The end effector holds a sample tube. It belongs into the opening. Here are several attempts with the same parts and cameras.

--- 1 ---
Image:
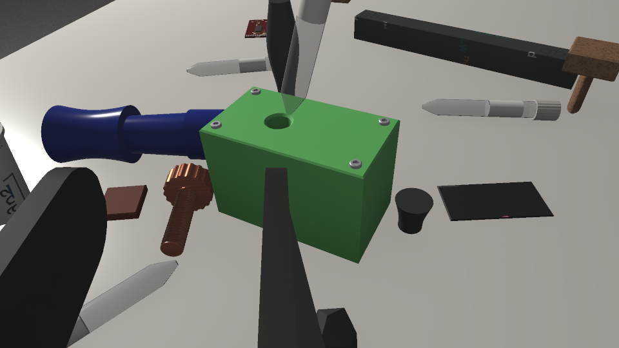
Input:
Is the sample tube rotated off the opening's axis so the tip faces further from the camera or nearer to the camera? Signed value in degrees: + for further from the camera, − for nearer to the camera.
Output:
3

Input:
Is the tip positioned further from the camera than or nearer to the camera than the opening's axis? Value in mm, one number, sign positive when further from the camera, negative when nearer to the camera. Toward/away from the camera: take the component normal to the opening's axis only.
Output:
-8.7

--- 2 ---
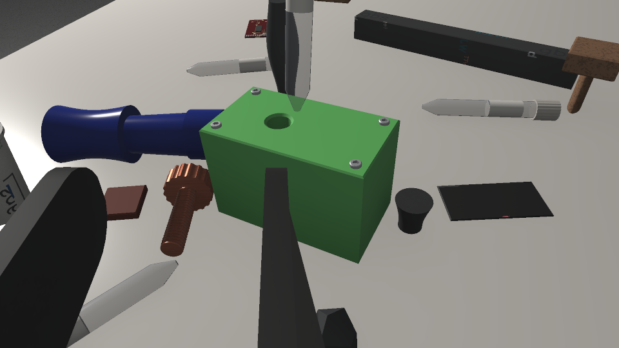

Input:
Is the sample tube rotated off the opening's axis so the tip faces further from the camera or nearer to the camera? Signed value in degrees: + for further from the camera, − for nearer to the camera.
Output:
-9

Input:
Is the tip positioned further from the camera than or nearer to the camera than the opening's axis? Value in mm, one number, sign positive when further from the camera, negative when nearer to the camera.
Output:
-2.5
